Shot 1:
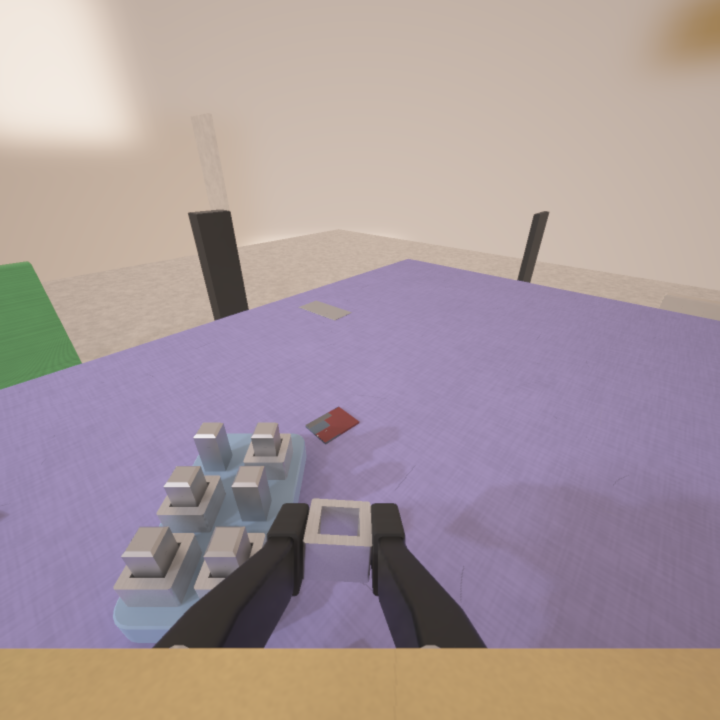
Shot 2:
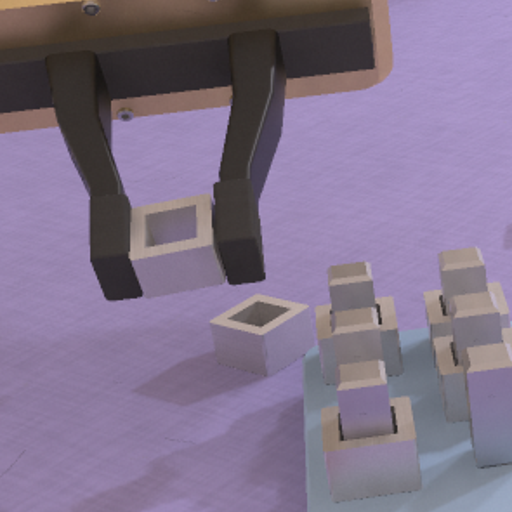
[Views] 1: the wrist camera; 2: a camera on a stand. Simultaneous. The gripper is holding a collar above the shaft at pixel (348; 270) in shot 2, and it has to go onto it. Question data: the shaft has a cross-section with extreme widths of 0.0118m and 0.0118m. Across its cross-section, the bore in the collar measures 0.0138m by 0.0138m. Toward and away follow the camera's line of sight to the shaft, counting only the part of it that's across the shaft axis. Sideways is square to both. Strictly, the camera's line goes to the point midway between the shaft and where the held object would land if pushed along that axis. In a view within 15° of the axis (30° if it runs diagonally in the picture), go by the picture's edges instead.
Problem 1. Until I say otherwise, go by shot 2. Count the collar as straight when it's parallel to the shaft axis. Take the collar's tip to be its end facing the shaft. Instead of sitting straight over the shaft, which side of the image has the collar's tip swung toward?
Right
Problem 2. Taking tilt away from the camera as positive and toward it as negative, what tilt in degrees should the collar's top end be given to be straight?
+18°
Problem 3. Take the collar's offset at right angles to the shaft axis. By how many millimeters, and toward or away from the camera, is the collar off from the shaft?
11.2 mm away from the camera.
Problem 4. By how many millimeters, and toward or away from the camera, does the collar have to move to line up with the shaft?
11.2 mm toward the camera.
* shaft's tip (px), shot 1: x=224, y=539
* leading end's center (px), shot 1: x=337, y=554
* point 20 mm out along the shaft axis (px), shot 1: x=212, y=506
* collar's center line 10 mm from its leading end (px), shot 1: x=339, y=530
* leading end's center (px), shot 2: x=184, y=265
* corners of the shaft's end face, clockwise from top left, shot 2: x=331, y=265, x=365, y=261, x=367, y=274, x=332, y=279
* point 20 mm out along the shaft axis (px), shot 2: x=338, y=201
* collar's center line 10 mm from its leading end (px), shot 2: x=175, y=237
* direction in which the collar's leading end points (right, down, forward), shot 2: [0.11, 0.69, 0.71]
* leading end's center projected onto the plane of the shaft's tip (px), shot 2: x=187, y=279
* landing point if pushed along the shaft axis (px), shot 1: x=337, y=561
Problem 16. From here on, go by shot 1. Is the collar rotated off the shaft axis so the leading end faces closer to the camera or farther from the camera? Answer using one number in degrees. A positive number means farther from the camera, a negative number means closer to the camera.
-15
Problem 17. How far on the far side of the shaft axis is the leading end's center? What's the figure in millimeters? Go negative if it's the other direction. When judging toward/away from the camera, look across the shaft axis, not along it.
-25.1
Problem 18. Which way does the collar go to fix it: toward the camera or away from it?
Away from the camera, 25.1 mm.
